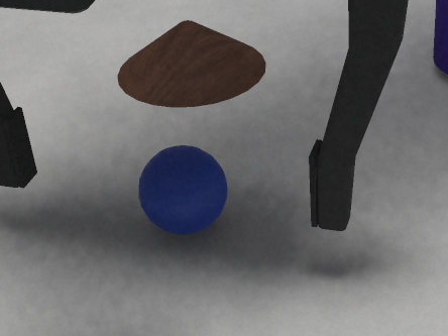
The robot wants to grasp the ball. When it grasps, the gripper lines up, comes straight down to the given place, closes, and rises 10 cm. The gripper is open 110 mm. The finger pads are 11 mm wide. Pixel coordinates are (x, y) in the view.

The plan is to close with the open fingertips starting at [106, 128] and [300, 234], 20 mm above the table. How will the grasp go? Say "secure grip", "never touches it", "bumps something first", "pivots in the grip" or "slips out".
secure grip
